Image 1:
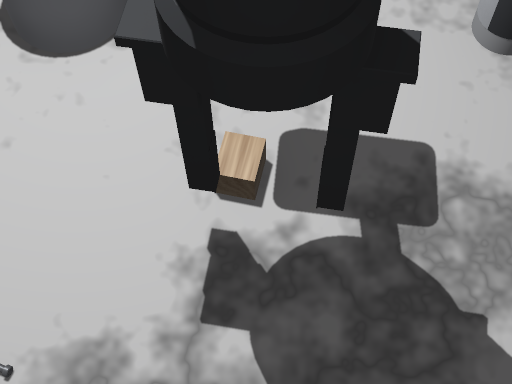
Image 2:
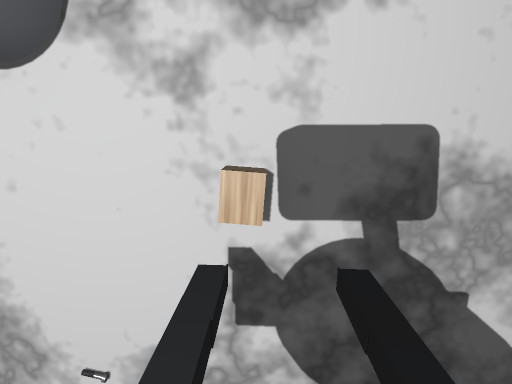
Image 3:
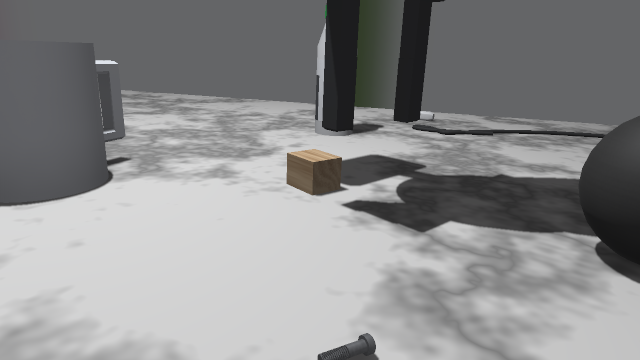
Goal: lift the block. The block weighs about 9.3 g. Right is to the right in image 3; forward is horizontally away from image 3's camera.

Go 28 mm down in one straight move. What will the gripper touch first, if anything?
Nothing
